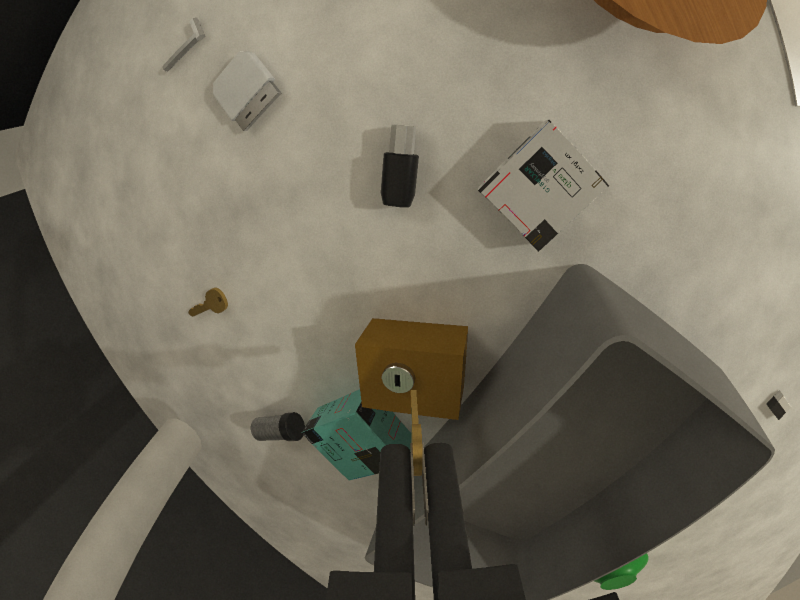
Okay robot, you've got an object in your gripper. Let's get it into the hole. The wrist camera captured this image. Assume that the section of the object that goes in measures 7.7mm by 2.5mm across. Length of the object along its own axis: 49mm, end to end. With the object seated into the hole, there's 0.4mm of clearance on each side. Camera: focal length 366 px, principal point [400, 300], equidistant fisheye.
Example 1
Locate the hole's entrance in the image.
[397, 380]
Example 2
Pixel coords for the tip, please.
[413, 393]
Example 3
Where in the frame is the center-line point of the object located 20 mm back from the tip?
[414, 419]
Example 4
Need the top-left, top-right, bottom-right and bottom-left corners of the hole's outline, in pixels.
[394, 374], [399, 374], [400, 386], [394, 386]
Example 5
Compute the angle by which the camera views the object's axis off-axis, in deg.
35
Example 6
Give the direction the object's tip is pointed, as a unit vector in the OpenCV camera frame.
[0.00, -0.35, 0.94]
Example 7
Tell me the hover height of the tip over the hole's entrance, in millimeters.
23.6
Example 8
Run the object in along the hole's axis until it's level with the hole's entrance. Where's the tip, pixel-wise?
[422, 365]
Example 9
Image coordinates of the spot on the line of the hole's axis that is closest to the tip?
[386, 407]
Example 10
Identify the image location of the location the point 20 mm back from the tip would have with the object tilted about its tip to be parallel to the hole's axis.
[403, 420]
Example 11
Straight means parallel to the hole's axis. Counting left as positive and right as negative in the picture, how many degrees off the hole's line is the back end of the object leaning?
-12°
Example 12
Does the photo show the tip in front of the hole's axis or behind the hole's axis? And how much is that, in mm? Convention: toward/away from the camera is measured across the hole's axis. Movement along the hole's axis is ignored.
16.0 mm in front
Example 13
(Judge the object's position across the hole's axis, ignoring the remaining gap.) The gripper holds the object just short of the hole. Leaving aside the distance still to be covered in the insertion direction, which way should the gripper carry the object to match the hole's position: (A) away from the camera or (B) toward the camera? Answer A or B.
A
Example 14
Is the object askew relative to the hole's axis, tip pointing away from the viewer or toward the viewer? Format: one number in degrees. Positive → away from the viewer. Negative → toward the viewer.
8
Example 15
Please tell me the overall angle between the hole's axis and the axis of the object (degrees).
15
